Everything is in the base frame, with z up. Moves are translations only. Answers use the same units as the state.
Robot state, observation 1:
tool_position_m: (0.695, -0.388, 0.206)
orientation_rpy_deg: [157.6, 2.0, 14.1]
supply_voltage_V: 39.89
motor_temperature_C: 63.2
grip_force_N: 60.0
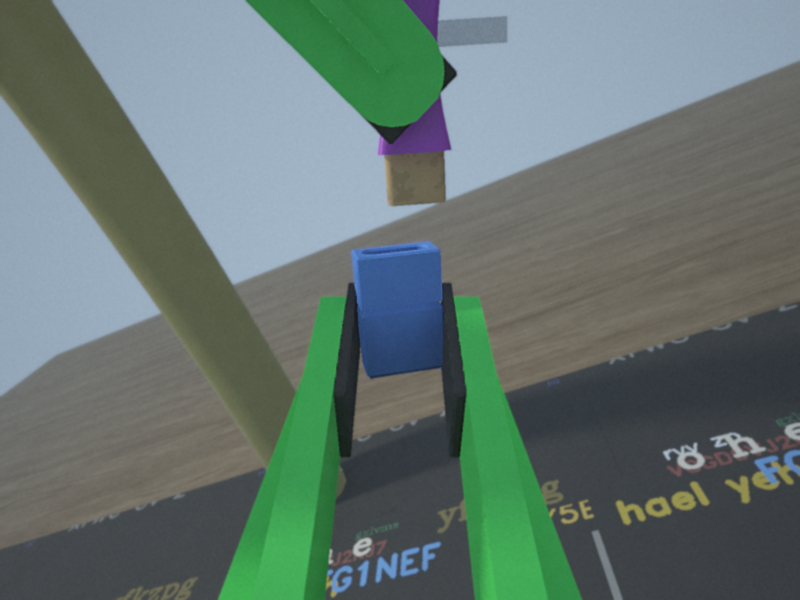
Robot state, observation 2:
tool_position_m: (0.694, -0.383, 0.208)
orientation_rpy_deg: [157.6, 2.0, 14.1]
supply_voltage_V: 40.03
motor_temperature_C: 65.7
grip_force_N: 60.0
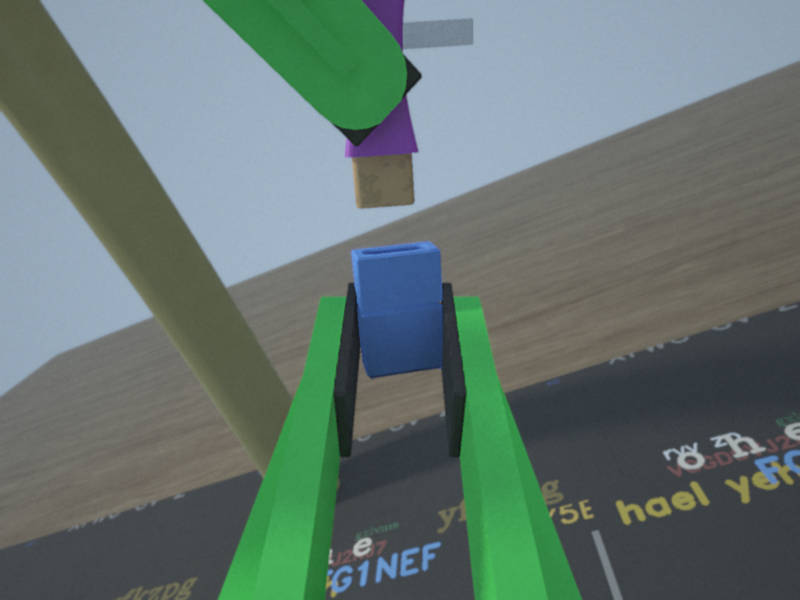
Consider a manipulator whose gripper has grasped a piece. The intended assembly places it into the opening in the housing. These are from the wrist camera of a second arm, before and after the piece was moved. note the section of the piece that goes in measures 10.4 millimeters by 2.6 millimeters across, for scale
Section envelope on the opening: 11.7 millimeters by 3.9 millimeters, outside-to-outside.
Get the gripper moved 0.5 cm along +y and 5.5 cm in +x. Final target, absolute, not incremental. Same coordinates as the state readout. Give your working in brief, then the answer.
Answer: Now at (0.694, -0.383, 0.208)
Move by (0.055, 0.005, 0.000)
x: 0.694 + 0.055 = 0.749
y: -0.383 + 0.005 = -0.378
z: 0.208 + 0.000 = 0.208
Answer: (0.749, -0.378, 0.208)
